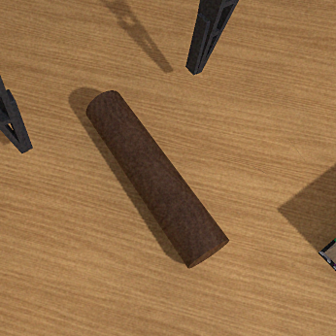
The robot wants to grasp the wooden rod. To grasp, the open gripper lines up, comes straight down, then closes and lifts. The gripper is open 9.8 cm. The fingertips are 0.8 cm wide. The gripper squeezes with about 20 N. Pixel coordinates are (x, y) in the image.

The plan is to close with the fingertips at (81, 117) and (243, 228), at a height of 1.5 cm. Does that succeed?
No.
